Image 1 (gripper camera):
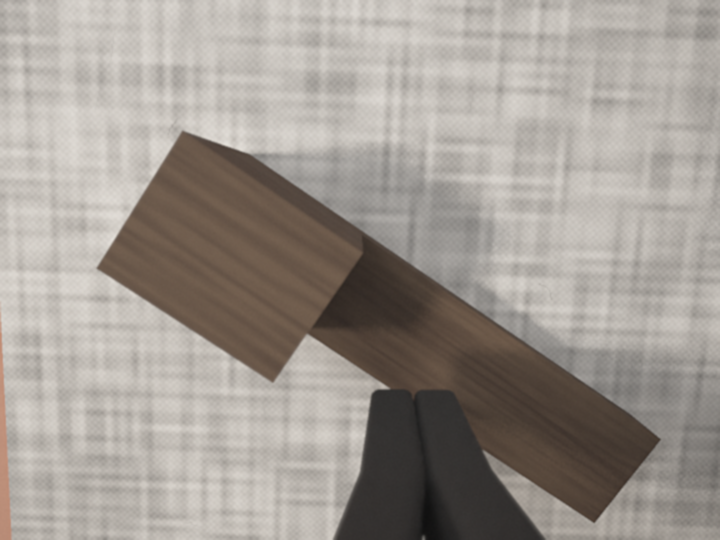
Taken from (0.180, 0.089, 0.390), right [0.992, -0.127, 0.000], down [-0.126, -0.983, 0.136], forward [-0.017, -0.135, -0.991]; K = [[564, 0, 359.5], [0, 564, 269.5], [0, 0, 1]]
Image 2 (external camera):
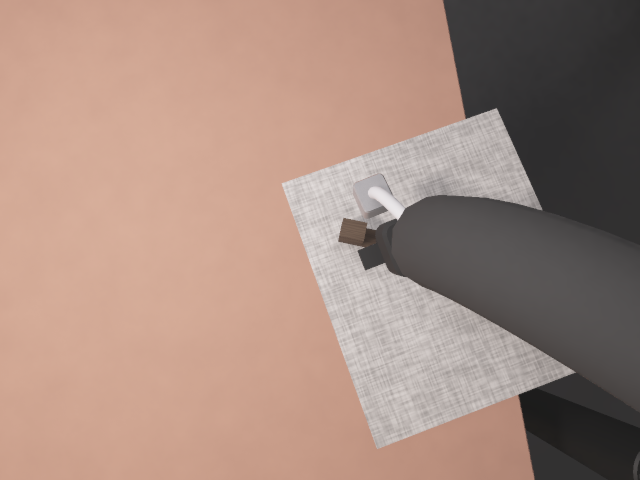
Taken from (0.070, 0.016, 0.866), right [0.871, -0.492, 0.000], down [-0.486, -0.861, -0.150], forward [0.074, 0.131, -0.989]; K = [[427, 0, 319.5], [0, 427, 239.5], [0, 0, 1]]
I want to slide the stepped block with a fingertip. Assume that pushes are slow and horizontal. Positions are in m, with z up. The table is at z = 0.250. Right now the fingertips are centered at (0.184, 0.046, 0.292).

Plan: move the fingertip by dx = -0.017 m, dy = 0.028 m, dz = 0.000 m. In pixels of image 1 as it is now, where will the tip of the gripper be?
(299, 290)

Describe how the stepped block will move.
It slides along with almost no turn.

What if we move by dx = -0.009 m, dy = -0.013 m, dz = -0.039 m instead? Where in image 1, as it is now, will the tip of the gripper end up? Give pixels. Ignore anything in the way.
(370, 416)

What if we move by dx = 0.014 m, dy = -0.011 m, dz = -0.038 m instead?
(460, 401)

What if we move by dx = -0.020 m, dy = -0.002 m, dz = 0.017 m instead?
(296, 498)
